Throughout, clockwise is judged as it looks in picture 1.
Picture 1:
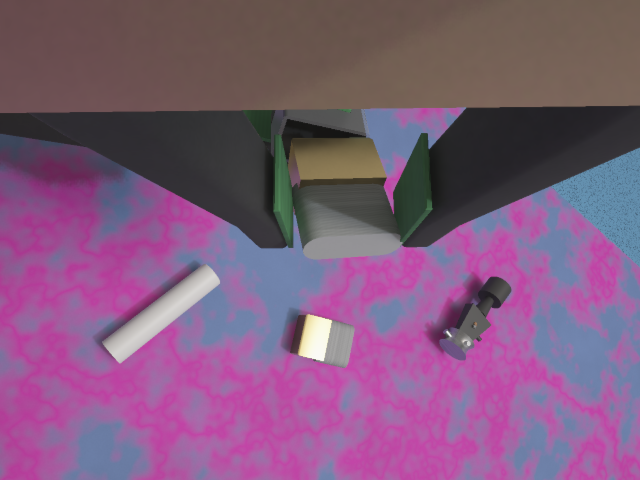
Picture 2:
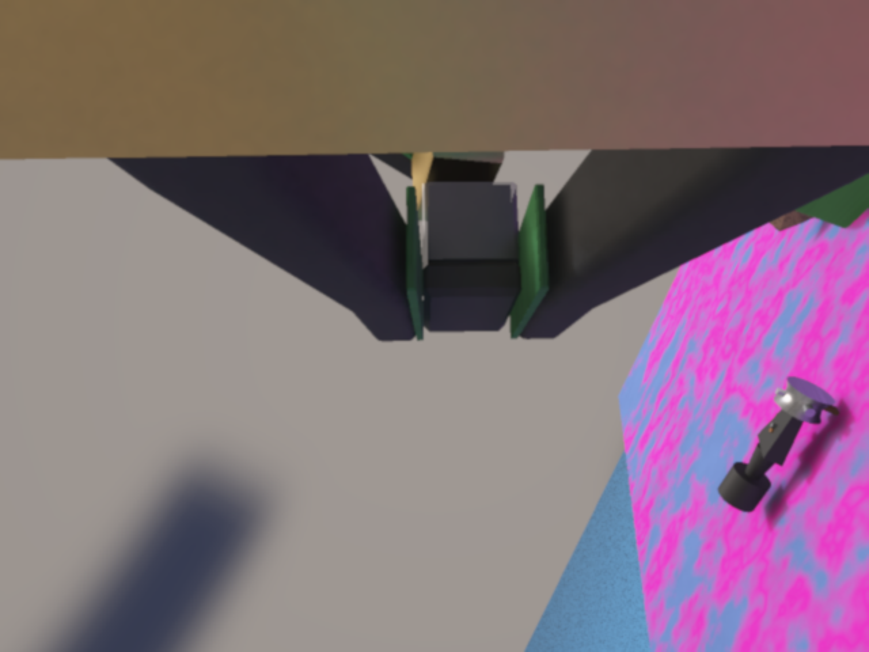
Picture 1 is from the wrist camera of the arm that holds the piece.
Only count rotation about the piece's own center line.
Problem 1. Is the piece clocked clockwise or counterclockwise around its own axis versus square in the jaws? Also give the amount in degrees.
Clockwise, 9.8°
